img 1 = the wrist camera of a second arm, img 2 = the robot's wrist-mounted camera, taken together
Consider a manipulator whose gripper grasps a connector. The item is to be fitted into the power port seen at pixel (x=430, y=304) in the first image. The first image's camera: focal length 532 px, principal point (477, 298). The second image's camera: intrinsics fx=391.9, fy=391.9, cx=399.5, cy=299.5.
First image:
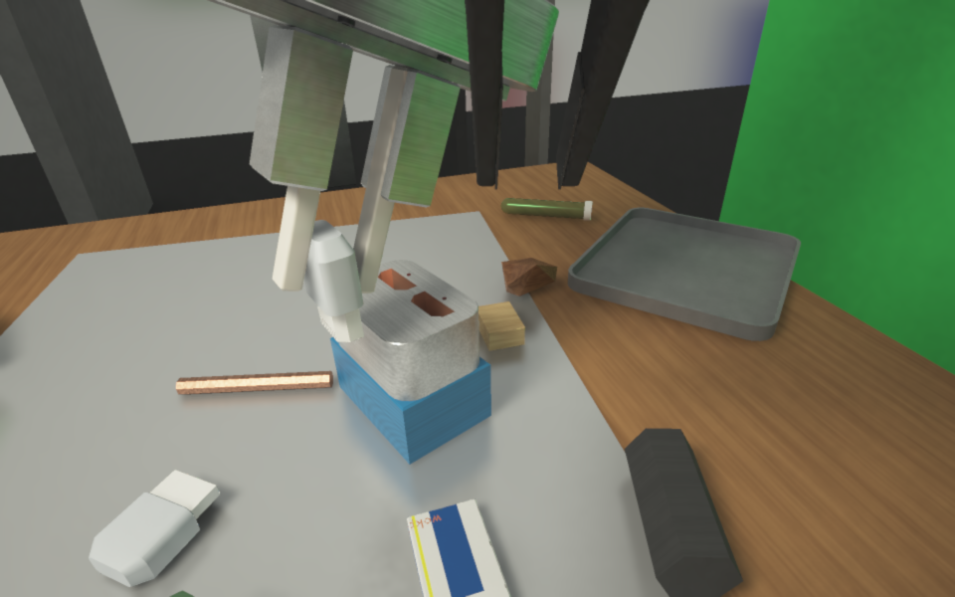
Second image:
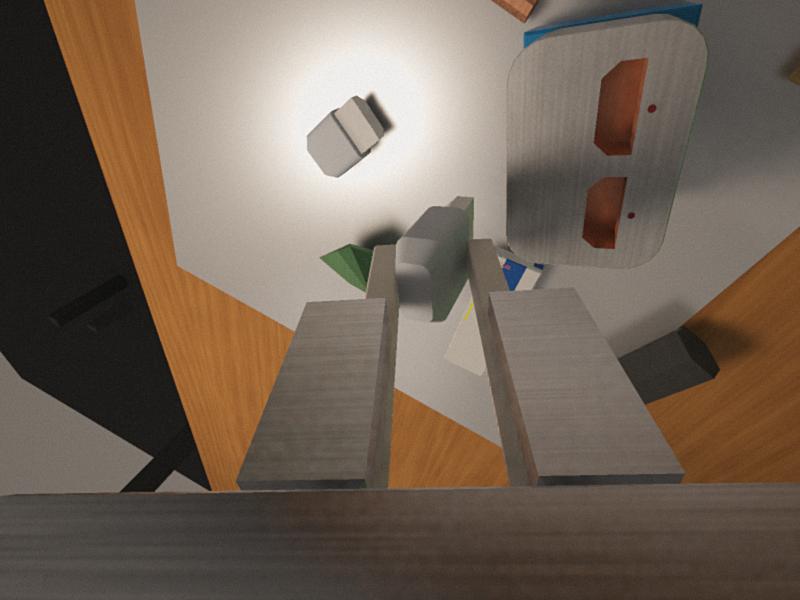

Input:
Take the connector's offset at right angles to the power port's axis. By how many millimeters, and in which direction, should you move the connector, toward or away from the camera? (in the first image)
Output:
21.9 mm away from the camera
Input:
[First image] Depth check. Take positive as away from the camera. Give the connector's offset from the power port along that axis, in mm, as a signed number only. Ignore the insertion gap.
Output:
-21.9
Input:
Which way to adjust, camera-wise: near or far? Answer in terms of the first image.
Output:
Far.
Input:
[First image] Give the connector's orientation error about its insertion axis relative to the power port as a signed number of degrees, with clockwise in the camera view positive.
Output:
3°
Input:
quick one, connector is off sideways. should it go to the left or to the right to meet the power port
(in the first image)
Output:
to the right
